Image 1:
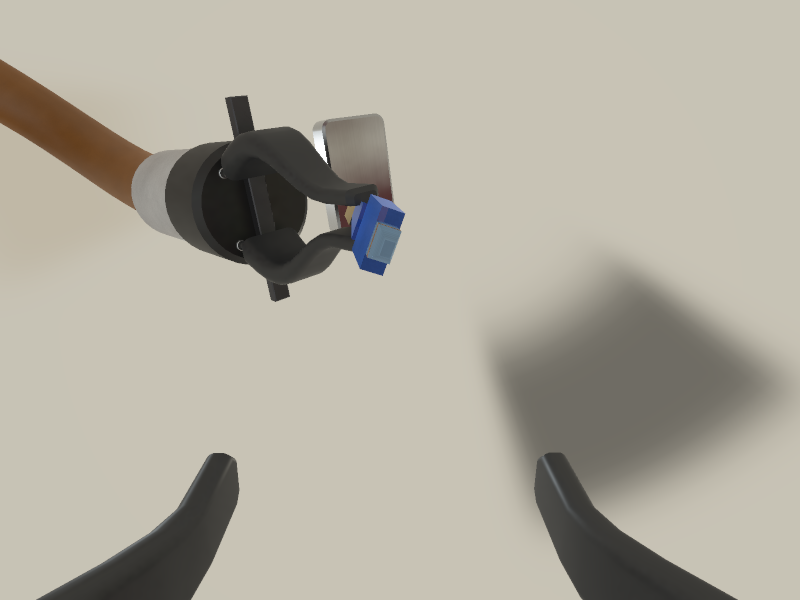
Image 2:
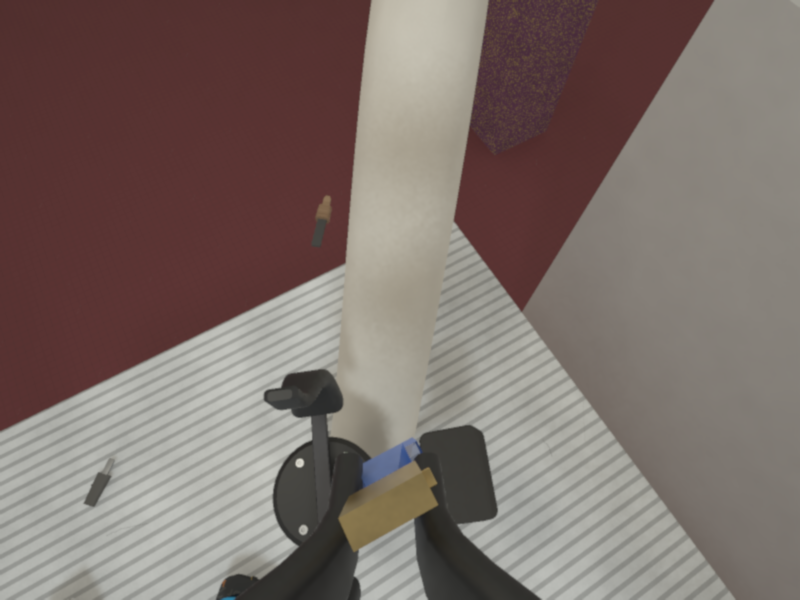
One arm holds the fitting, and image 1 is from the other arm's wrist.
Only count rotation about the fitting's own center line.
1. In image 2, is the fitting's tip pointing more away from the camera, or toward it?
Away
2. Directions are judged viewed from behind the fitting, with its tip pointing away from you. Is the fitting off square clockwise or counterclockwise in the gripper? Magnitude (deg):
27 deg counterclockwise
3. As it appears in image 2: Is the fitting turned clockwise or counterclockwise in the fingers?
Counterclockwise
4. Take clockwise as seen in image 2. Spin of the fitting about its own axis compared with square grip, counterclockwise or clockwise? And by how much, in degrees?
27 deg counterclockwise
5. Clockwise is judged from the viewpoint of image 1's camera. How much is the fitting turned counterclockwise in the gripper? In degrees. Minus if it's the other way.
-27
